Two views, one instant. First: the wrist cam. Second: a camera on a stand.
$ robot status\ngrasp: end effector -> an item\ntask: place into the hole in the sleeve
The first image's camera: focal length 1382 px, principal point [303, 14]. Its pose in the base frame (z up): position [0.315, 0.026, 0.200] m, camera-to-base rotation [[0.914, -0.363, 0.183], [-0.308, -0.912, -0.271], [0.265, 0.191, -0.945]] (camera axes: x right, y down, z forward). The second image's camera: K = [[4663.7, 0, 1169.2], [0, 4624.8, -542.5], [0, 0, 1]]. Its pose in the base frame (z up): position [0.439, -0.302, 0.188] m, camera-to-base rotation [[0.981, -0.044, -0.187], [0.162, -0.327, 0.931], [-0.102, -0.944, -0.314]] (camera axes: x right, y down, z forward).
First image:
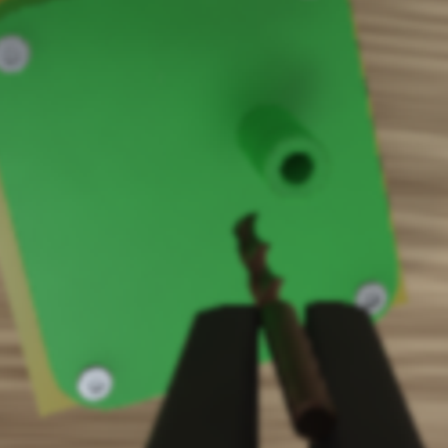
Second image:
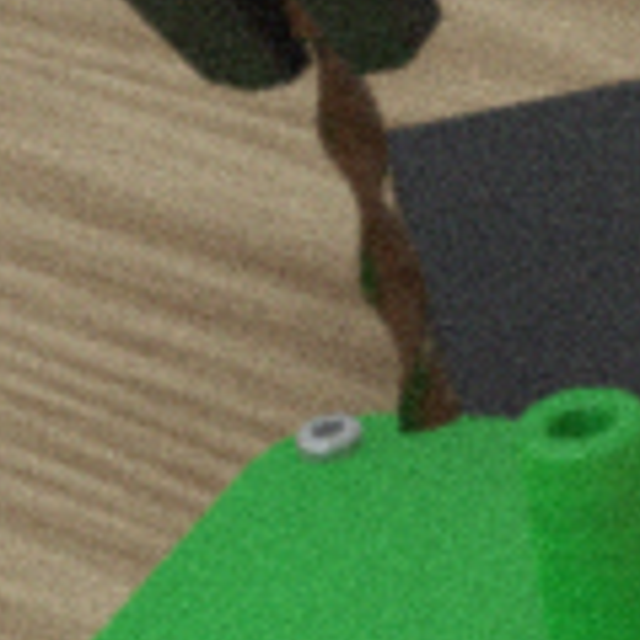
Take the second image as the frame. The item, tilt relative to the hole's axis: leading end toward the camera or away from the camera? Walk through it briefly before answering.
Leading end at [431, 425]
20 mm back along its center line: [357, 153]
If it were straight, that would be at [384, 155]
The difference has a component of 8.4 px away from the camera
At about 6.61 px/mm, that's 8.4 / 6.61 = 1.3 mm
Its rear end leans asin(1.3 / 20) = 4° that way, so its leading end points toward the camera
So: Toward
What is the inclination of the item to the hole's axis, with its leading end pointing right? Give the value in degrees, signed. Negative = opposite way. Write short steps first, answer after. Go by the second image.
Leading end at [431, 425]
20 mm back along its center line: [357, 153]
If it were straight, that would be at [384, 155]
The difference has a component of 26.7 px left
At about 15.73 px/mm, that's 26.7 / 15.73 = 1.7 mm
Its rear end leans asin(1.7 / 20) = 5° that way, so its leading end points right
So: 5
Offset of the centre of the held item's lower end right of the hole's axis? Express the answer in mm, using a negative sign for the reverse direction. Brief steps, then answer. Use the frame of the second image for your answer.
Leading end at [431, 425], hole at [579, 419]
Gap along the axis ≈ 1.6 mm
Pushed straight in, it lands at [434, 446]
Its miss has a component of 147.1 px left
Scale that way ≈ 15.32 px/mm
Offset = 147.1 / 15.32 = 9.6 mm
So: -9.6
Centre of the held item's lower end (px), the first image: [245, 223]
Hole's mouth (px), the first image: [298, 169]
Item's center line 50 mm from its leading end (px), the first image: [310, 409]
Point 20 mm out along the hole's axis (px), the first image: [343, 220]
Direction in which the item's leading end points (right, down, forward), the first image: [-0.16, -0.20, 0.97]
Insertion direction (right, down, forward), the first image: [-0.27, -0.19, 0.95]
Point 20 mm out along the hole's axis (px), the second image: [535, 151]
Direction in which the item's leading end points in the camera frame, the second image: [0.20, 0.94, 0.27]
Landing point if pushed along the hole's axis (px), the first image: [242, 218]
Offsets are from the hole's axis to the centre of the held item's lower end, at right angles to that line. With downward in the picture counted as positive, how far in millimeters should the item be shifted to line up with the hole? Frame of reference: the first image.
-6.1 mm
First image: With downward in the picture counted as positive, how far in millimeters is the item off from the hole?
+6.1 mm
